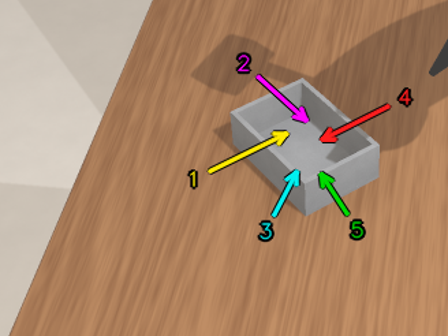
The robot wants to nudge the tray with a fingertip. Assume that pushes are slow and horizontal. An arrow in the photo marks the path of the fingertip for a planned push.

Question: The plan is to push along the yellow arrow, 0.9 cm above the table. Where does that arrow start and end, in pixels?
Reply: From (210, 171) to (286, 133)

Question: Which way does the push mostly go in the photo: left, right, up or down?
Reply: right

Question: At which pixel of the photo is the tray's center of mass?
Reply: (304, 148)

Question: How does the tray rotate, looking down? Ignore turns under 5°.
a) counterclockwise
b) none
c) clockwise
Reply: c
